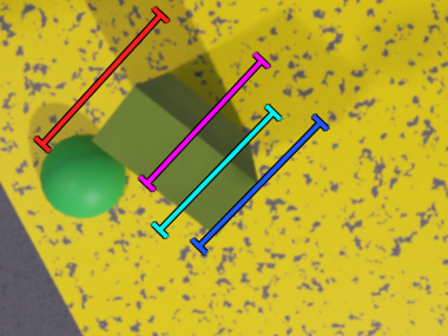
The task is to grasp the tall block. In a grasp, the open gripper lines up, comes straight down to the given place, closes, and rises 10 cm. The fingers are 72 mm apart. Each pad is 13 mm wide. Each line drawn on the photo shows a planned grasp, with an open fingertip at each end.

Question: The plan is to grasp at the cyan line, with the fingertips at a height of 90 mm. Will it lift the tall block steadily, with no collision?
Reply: Yes
